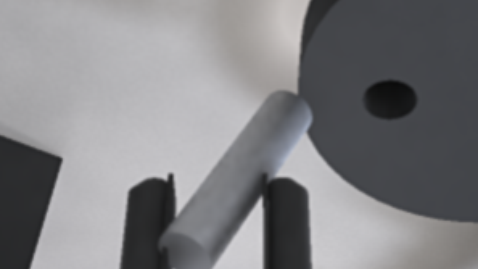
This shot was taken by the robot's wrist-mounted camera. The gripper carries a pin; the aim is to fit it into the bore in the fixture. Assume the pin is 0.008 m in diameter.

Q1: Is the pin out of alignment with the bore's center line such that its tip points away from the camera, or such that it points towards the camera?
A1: Away
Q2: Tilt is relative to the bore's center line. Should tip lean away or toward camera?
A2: toward
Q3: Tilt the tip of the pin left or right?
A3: Left
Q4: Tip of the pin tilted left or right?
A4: Right
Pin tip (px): (288, 111)
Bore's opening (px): (389, 100)
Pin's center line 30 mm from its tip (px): (199, 234)
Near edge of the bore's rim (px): (391, 80)
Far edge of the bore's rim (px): (388, 119)
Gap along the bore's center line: 2.8 mm
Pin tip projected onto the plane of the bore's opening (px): (289, 99)
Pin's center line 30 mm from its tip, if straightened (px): (276, 265)
